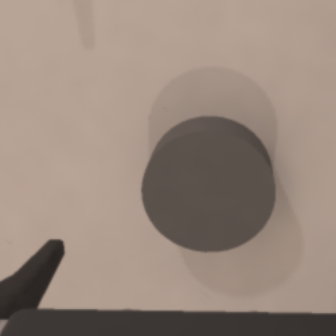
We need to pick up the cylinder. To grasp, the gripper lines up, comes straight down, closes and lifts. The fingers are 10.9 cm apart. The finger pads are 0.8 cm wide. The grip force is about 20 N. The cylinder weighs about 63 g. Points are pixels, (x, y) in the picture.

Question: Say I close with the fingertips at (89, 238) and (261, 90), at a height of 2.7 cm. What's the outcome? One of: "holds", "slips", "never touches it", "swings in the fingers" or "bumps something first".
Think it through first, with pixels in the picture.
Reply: Way in: clear.
Between the pads: nothing. They close 0.5 cm short of it.
Answer: never touches it
